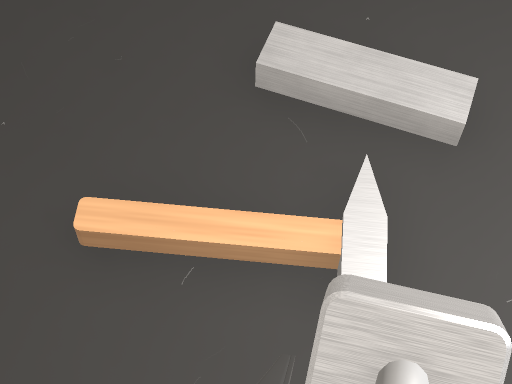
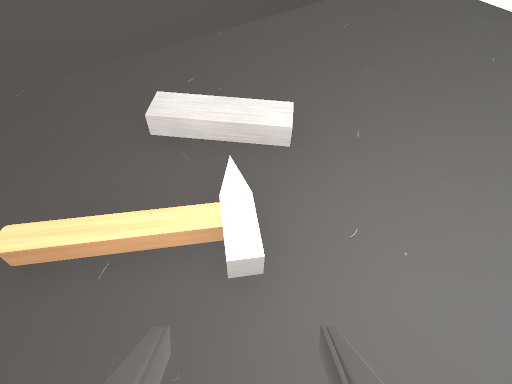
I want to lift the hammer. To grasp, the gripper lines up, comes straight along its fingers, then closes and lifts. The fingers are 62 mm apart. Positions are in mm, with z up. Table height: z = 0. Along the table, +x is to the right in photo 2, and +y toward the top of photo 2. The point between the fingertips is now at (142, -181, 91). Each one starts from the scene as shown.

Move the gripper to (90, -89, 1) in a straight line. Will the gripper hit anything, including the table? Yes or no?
Yes

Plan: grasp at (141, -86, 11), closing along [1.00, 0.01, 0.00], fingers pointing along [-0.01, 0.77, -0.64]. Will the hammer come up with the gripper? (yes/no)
yes

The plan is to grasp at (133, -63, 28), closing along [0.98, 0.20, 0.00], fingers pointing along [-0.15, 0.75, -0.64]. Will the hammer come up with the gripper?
Yes
